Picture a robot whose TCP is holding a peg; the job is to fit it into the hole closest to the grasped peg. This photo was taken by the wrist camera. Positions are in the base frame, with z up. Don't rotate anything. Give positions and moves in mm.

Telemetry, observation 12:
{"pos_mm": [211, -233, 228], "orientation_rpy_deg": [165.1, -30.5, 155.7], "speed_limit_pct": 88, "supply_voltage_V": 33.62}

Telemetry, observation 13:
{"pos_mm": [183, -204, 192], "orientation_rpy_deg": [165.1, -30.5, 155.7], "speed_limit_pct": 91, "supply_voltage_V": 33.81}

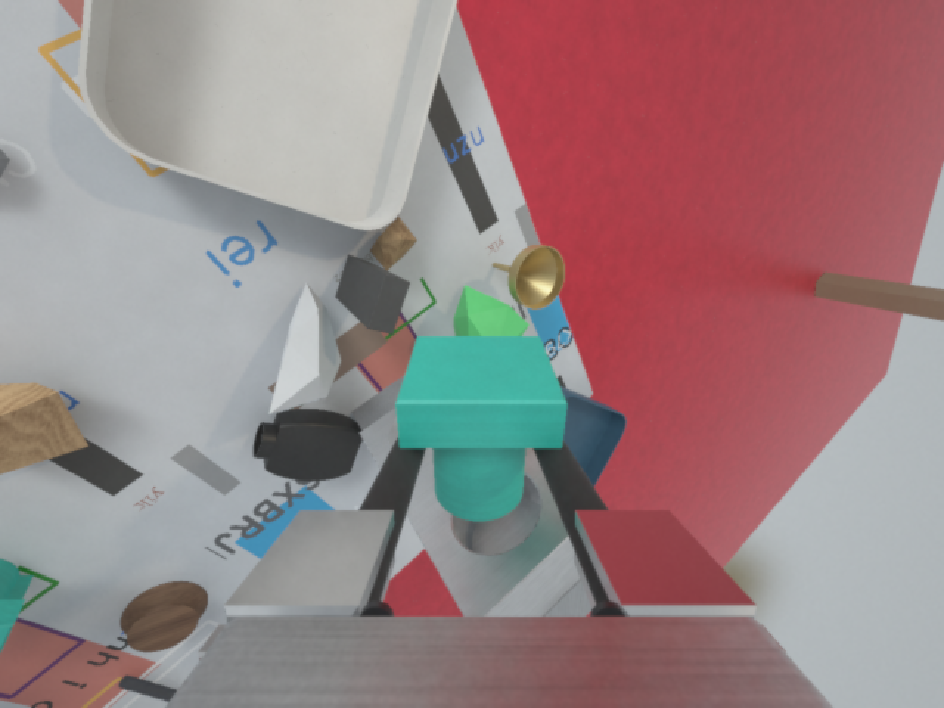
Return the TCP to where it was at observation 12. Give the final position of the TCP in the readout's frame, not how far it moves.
[211, -233, 228]
